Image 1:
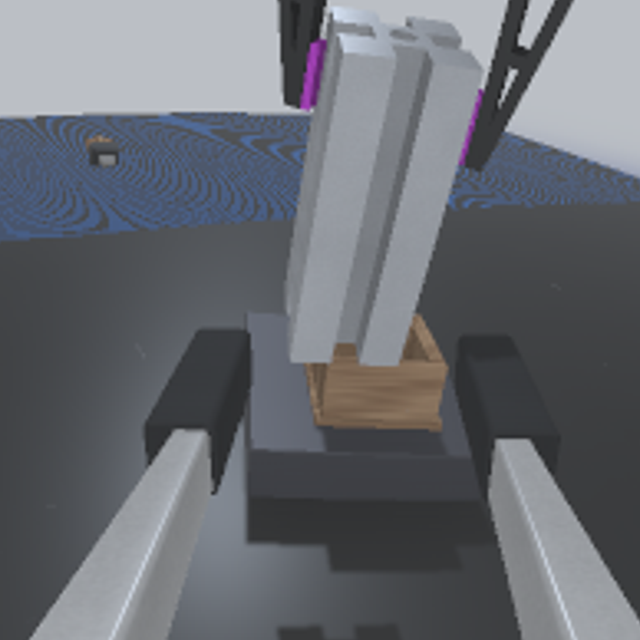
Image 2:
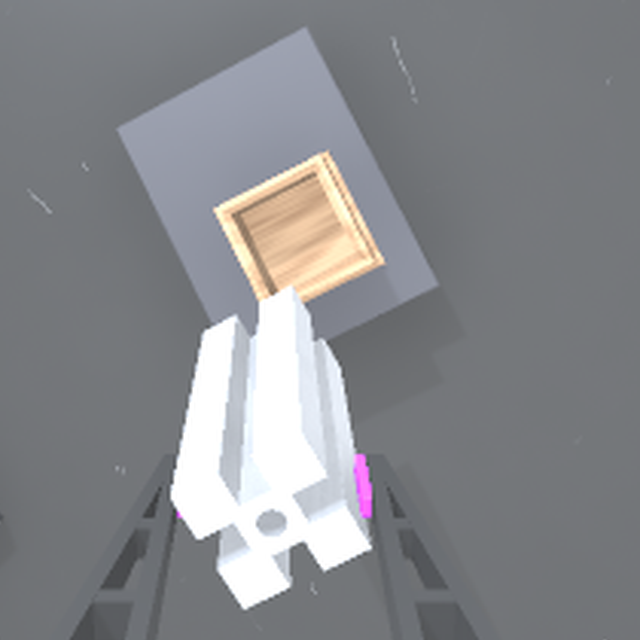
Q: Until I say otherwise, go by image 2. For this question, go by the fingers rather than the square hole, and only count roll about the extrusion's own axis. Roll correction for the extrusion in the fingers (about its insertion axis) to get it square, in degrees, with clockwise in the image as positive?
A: 29°

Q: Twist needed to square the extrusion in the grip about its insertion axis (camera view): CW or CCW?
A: CW

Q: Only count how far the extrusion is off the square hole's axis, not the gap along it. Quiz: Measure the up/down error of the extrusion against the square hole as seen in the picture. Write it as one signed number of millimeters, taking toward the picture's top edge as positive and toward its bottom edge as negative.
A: -33.9 mm

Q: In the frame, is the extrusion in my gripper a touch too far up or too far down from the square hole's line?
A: down

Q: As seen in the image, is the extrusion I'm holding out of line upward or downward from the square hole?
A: downward

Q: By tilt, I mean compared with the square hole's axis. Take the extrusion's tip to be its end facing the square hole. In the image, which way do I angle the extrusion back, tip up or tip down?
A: Tip down

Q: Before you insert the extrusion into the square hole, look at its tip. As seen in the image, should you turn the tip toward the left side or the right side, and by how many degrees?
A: The right side, 8 degrees

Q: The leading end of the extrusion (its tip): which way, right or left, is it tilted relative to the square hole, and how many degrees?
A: Left, 8°

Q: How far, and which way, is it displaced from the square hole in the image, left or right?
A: 4.3 mm left
